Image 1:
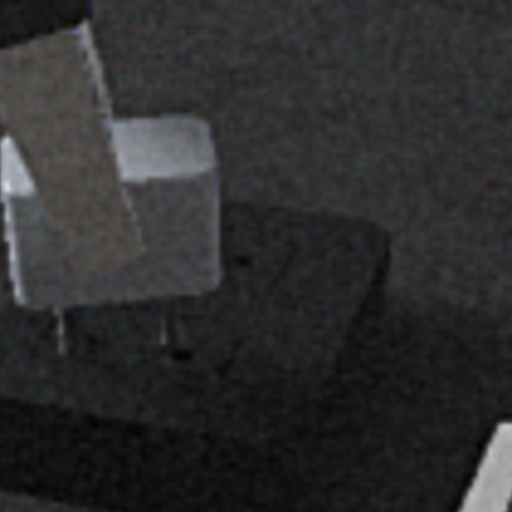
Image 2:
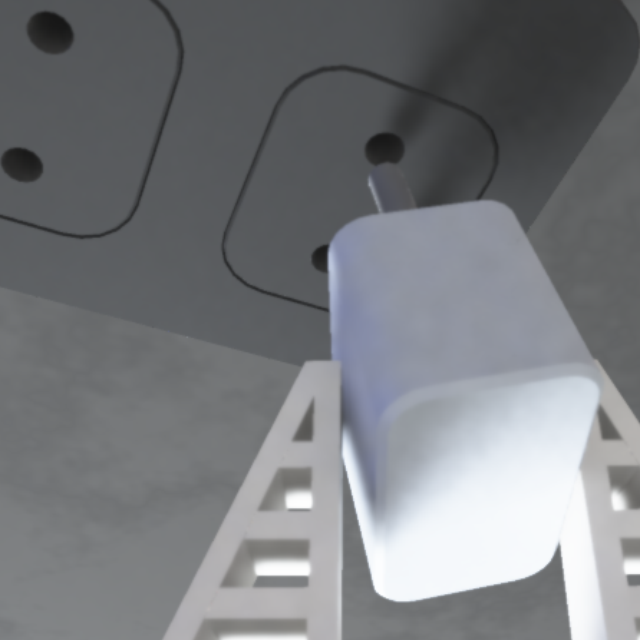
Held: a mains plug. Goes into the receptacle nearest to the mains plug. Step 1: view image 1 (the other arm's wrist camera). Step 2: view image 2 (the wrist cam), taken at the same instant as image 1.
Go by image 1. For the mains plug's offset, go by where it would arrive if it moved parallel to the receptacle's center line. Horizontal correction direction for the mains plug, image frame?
right

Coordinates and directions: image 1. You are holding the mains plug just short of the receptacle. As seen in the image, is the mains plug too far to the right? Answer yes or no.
No

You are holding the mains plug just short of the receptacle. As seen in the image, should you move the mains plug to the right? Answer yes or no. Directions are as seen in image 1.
Yes

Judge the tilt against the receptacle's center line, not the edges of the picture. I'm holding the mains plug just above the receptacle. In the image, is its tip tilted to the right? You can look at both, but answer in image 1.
Yes

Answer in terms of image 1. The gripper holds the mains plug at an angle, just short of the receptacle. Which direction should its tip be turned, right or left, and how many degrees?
Left, 2.9 degrees

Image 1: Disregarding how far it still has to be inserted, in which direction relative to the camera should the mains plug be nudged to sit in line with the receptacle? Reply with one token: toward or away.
away

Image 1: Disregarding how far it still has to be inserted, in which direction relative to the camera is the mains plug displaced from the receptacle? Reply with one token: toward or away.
toward

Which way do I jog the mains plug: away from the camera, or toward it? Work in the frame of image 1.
away

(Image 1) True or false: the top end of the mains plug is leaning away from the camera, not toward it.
False

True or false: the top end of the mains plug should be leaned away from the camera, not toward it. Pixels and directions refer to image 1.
True

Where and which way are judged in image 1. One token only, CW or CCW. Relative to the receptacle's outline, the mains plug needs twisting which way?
CW
